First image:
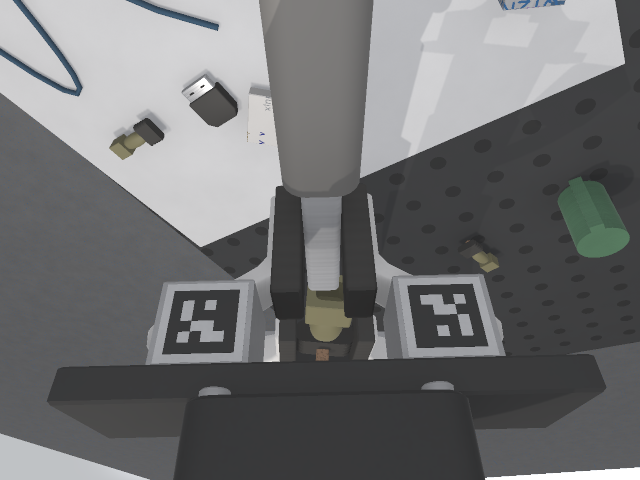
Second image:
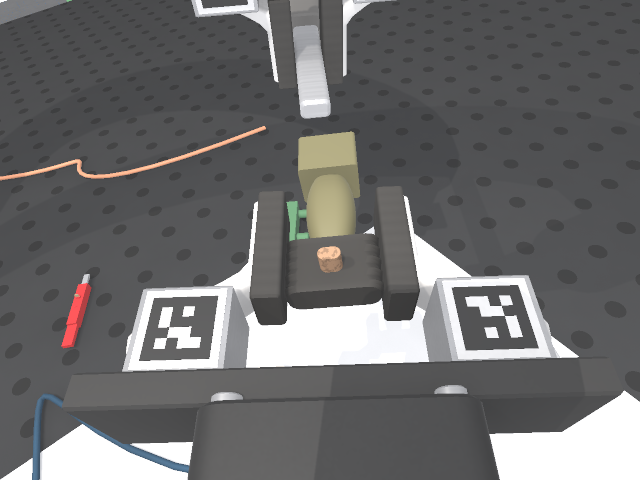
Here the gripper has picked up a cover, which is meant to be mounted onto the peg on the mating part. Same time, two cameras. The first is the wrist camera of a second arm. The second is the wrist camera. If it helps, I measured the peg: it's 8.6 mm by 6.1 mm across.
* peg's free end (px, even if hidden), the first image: (323, 282)
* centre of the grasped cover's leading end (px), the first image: (331, 290)
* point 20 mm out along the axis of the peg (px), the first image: (324, 314)
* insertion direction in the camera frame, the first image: [-0.02, -0.59, -0.80]
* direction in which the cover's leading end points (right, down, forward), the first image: [0.06, -0.58, -0.81]
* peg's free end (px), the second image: (315, 110)
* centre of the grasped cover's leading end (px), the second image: (328, 151)
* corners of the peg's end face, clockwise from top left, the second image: (303, 105), (327, 103), (327, 116), (304, 118)
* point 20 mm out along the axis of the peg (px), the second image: (321, 159)
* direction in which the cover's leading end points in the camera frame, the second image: [-0.02, -0.80, 0.61]
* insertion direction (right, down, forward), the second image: [-0.09, -0.78, 0.62]
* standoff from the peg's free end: 13 mm
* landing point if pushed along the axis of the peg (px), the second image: (324, 122)
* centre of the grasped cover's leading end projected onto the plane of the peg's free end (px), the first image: (331, 269)

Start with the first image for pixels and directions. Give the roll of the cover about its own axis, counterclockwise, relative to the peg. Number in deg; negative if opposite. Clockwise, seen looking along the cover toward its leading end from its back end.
5

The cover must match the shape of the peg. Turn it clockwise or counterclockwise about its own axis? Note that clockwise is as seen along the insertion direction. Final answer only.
clockwise

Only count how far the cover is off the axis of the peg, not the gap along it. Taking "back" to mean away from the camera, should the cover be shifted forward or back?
forward

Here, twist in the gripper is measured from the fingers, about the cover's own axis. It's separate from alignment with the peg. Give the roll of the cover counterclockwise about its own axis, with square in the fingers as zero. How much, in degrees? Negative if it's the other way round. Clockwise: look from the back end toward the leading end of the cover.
5

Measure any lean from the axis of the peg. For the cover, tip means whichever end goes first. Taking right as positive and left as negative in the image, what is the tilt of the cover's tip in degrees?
4°

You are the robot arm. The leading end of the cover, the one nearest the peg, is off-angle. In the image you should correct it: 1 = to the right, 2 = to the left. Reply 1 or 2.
2

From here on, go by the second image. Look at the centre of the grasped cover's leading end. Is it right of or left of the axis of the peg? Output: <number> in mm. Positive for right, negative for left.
2

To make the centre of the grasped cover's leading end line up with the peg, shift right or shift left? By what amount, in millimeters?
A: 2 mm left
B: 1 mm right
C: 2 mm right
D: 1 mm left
A
